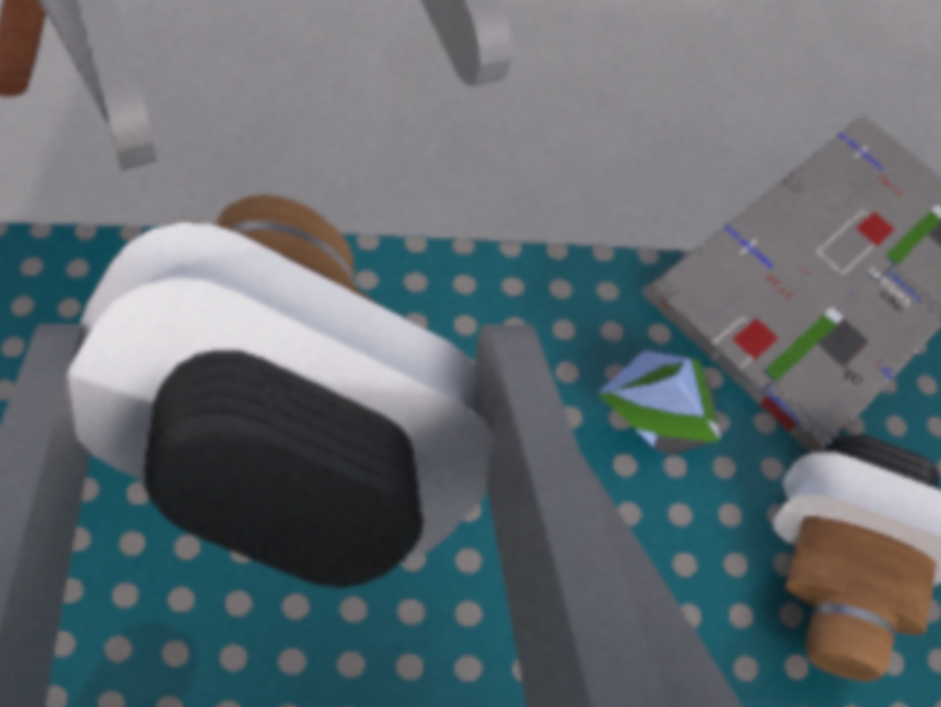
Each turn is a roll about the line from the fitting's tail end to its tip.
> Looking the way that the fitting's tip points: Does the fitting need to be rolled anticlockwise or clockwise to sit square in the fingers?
Anticlockwise
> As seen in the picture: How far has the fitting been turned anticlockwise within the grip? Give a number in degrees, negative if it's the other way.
-31
